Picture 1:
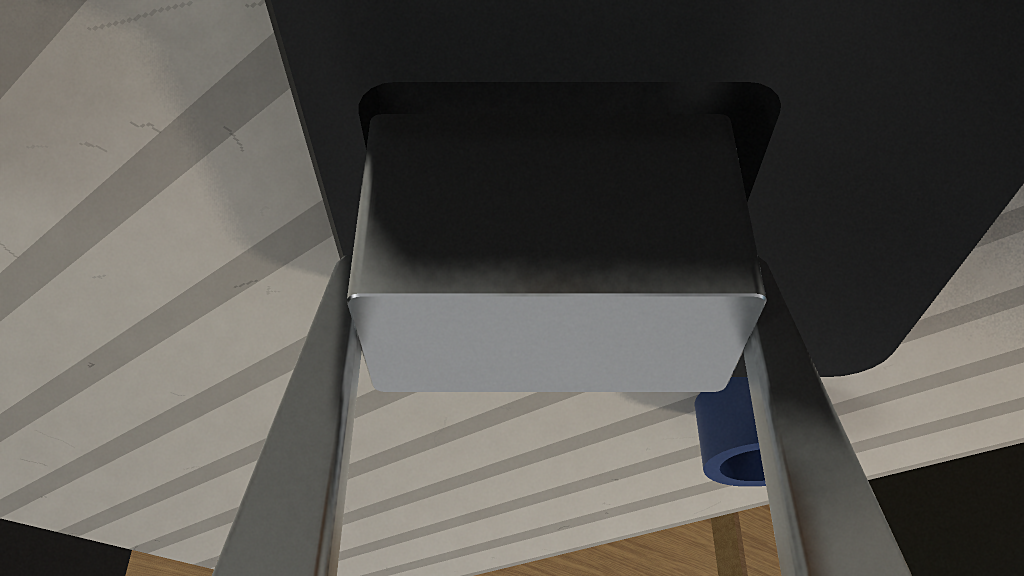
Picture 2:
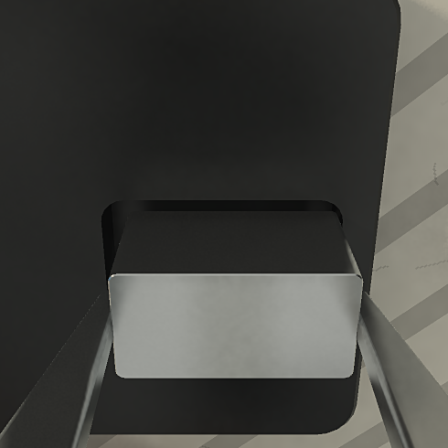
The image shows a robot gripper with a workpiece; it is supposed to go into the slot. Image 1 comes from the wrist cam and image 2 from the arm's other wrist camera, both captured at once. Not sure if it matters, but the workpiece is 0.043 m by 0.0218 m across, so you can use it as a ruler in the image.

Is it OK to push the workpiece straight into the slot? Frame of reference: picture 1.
Yes. It's lined up and straight, so push it straight in.

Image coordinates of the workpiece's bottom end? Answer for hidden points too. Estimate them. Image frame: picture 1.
[547, 174]

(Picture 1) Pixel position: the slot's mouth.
[565, 167]

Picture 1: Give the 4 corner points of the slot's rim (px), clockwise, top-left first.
[352, 82], [791, 82], [735, 235], [384, 235]

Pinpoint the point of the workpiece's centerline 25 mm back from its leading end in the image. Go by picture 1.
[552, 343]

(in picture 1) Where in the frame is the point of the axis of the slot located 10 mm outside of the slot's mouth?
[567, 229]

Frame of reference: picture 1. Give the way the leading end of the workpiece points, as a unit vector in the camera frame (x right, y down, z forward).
[0.00, -0.83, 0.55]

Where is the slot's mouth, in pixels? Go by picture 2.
[221, 261]

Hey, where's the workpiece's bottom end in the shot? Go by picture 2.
[232, 257]

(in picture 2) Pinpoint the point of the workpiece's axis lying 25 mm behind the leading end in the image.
[234, 326]

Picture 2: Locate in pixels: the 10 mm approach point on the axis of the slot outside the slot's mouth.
[222, 286]

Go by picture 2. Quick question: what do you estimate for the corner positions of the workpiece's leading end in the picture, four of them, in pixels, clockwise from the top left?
[127, 210], [338, 210], [330, 301], [133, 301]

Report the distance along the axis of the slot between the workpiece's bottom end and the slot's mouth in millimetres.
0 mm

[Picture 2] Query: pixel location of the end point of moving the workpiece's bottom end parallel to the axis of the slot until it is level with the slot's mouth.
[232, 257]

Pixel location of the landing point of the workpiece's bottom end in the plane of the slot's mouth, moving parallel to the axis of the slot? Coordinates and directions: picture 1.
[547, 173]

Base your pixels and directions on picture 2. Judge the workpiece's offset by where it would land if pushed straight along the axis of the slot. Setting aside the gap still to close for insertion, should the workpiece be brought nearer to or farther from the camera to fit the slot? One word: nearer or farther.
farther
